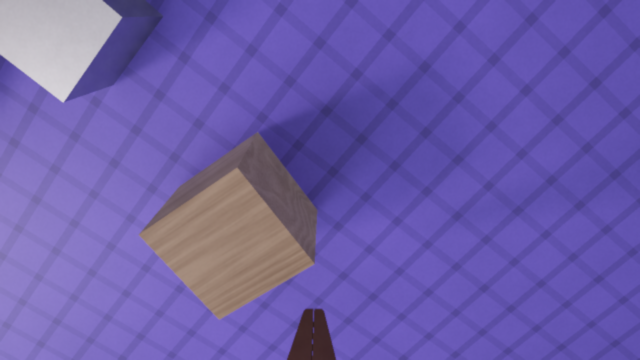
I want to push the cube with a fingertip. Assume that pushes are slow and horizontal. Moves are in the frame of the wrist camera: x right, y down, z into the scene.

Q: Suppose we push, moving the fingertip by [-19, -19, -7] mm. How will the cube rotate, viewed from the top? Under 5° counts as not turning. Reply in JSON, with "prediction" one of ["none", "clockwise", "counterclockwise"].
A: {"prediction": "none"}

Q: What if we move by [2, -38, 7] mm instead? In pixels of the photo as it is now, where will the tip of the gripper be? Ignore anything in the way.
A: [321, 192]

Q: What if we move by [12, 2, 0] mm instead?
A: [352, 319]
